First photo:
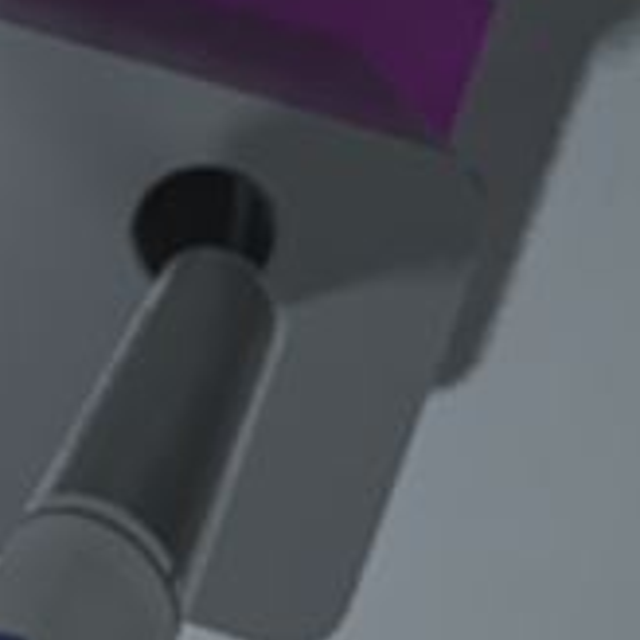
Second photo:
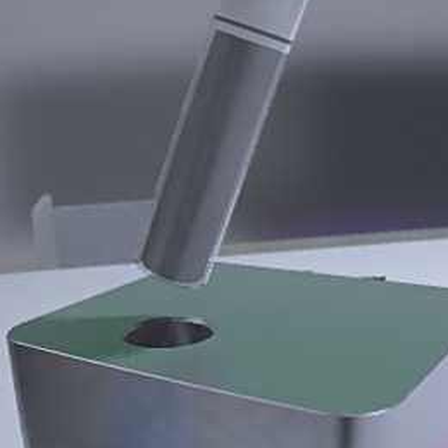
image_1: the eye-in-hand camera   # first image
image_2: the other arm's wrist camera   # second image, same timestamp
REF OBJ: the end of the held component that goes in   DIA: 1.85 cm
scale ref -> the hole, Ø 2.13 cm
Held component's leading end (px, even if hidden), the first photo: x=221, y=305
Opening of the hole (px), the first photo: x=205, y=236
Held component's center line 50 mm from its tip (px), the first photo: x=120, y=527
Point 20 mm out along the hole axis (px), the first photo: x=227, y=300
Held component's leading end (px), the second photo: x=169, y=273
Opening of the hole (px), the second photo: x=168, y=331
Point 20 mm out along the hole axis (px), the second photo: x=162, y=250
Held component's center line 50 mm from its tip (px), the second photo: x=237, y=74
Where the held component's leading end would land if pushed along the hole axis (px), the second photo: x=173, y=325
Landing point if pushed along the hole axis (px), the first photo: x=207, y=261
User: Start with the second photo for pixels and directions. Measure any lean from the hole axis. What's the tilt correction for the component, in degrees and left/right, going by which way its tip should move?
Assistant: 21° right
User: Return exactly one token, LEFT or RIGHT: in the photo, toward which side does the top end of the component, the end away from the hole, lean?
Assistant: RIGHT
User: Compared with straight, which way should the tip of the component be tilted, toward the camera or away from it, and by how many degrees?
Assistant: Toward the camera, 6°
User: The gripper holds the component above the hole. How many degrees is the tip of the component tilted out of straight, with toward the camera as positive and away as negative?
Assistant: -6°
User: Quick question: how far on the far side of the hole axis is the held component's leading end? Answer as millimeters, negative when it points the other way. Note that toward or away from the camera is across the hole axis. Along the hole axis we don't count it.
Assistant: 4.0
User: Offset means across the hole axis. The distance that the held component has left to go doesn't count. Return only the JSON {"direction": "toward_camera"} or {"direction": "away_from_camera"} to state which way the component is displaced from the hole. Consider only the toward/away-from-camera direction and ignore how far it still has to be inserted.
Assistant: {"direction": "away_from_camera"}
